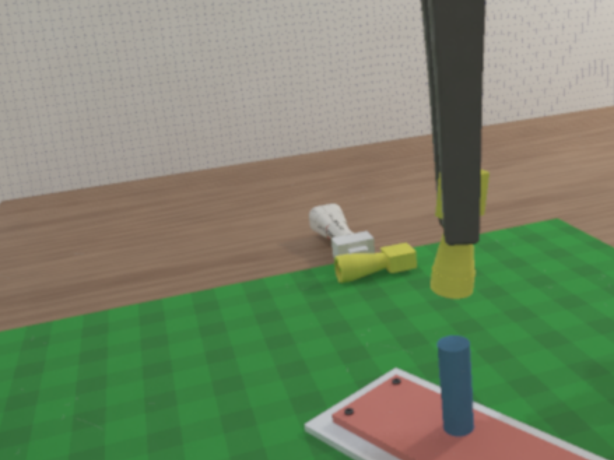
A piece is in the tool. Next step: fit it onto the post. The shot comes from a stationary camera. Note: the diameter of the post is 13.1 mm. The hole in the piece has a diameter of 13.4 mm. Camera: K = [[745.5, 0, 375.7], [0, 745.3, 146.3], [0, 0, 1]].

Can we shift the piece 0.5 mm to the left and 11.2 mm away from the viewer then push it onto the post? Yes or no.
No. That move goes the wrong way. Swing the piece's top 9° to the left and 2° away from the viewer, pivoting on its lower end. Shift the piece 0.5 mm to the left and 11.2 mm toward the viewer. Then slide it straight on.
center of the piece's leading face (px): (451, 288)
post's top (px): (453, 343)
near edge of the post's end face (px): (454, 351)
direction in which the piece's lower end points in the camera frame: [-0.08, 0.96, 0.28]
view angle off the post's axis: 61°
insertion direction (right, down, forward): [0.08, 0.97, 0.23]
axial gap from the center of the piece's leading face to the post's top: 18.6 mm
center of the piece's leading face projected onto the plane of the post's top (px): (454, 330)
